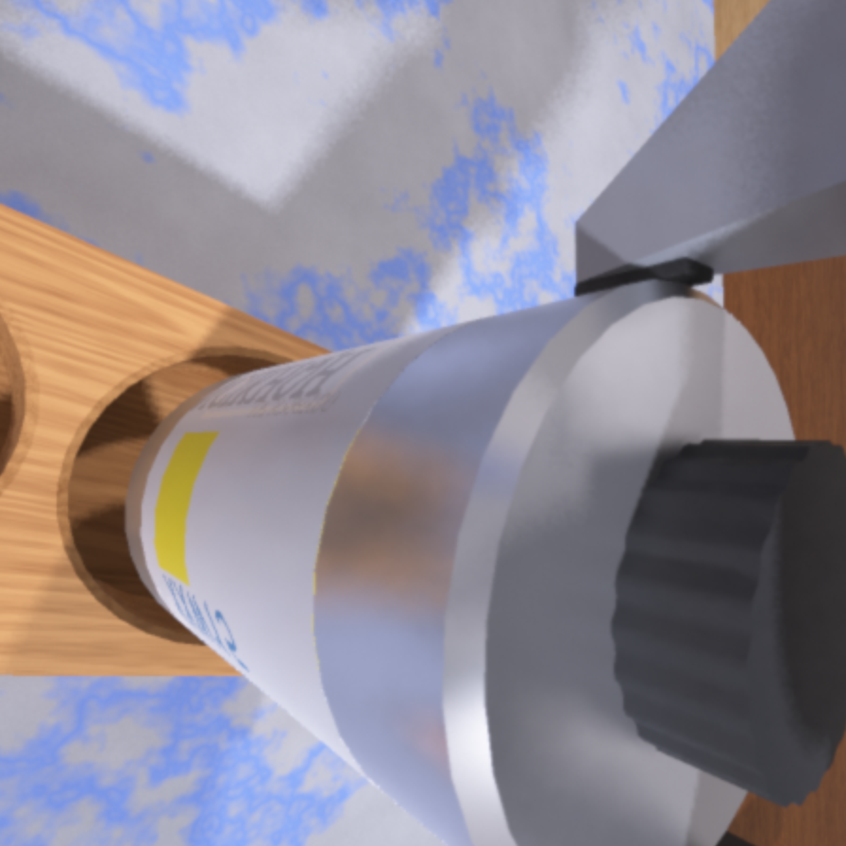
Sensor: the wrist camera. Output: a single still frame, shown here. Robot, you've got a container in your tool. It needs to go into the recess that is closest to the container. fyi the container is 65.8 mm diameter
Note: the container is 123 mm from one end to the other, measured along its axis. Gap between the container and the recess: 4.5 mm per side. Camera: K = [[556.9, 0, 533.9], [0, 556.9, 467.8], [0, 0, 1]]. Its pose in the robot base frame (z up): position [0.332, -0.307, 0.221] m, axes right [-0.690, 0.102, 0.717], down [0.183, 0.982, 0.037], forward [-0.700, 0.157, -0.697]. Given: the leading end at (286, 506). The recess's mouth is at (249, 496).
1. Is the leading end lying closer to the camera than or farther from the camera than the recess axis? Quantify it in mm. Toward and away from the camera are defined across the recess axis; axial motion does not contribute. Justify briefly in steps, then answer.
Leading end at (286, 506), recess at (249, 496)
Gap along the axis ≈ 19.2 mm
Pushed straight in, it lands at (257, 500)
Its miss has a component of 9.0 px farther from the camera
Scale that way ≈ 3.88 px/mm
Offset = 9.0 / 3.88 = 2.3 mm
So: 2.3 mm farther
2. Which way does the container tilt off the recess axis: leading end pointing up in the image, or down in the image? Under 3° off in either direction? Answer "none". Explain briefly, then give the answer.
Leading end at (286, 506)
50 mm back along its center line: (397, 528)
If it were straight, that would be at (397, 528)
The difference has a component of 0.1 px down in the image
At about 5.51 px/mm, that's 0.1 / 5.51 = 0.0 mm
Its back end leans asin(0.0 / 50) = 0° that way
So: none
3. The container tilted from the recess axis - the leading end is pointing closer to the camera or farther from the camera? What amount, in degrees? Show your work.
Leading end at (286, 506)
50 mm back along its center line: (397, 528)
If it were straight, that would be at (397, 528)
The difference has a component of 0.3 px closer to the camera
At about 4.68 px/mm, that's 0.3 / 4.68 = 0.1 mm
Its back end leans asin(0.1 / 50) = 0° that way
So: 0°
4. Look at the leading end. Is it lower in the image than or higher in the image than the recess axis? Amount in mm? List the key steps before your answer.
Leading end at (286, 506), recess at (249, 496)
Gap along the axis ≈ 19.2 mm
Pushed straight in, it lands at (257, 500)
Its miss has a component of 2.3 px down in the image
Scale that way ≈ 3.77 px/mm
Offset = 2.3 / 3.77 = 0.6 mm
So: 0.6 mm lower
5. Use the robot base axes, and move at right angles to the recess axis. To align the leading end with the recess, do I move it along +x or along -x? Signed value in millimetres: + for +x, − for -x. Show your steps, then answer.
Move down in the image ≈ -0.6 mm, along [0.42, 0.91, 0.00]
Move farther from the camera ≈ -2.3 mm, along [-0.91, 0.42, 0.00]
x: -0.6 × 0.42 + -2.3 × -0.91 = 1.8 mm
So: 1.8
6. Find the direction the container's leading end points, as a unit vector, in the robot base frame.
[0.00, 0.00, -1.00]
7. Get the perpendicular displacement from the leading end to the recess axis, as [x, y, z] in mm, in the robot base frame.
[1.9, -1.5, 0.0]
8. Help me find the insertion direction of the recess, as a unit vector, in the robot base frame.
[0.00, 0.00, -1.00]
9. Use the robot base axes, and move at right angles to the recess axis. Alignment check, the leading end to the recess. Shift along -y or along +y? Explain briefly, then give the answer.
Move down in the image ≈ -0.6 mm, along [0.42, 0.91, 0.00]
Move farther from the camera ≈ -2.3 mm, along [-0.91, 0.42, 0.00]
y: -0.6 × 0.91 + -2.3 × 0.42 = -1.5 mm
So: -y
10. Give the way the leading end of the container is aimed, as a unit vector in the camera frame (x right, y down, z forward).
[-0.72, -0.04, 0.70]
